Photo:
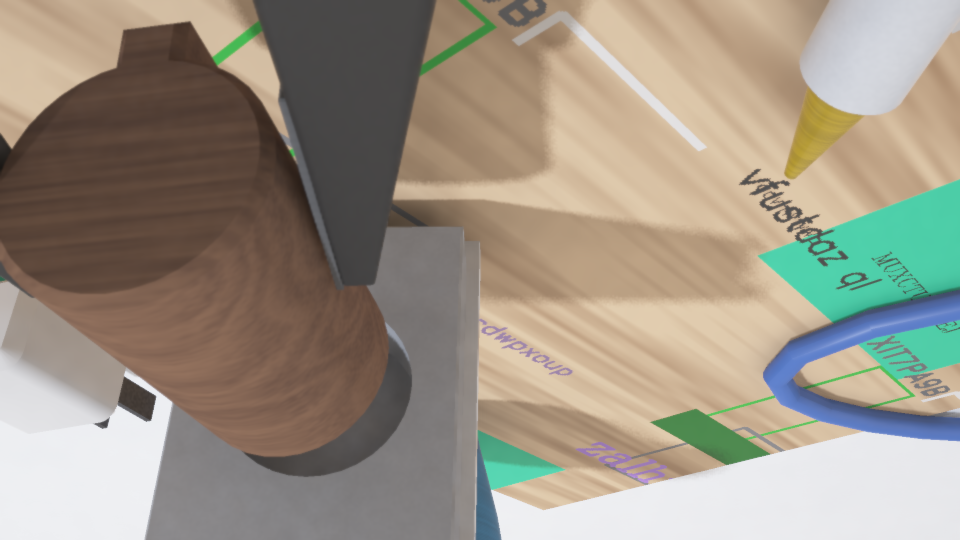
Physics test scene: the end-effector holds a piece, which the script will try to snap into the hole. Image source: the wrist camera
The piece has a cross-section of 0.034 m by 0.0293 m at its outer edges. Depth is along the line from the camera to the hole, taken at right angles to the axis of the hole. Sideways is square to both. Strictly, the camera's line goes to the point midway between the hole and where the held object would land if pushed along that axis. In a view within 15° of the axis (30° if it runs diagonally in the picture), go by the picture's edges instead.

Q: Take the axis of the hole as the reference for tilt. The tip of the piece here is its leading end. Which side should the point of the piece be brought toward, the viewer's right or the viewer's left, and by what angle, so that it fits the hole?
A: The viewer's left, 7.9°
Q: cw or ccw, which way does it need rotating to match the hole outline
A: cw
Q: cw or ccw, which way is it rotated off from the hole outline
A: ccw
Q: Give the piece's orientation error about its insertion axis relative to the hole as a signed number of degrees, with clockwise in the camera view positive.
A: -2.4°
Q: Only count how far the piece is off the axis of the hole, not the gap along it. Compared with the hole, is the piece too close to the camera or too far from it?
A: Too close
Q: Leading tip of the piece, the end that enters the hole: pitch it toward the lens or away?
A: Toward the lens
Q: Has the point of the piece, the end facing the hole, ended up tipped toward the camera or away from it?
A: Away from it
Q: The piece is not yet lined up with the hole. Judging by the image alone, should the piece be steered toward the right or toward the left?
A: Toward the right
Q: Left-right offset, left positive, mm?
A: 2 mm
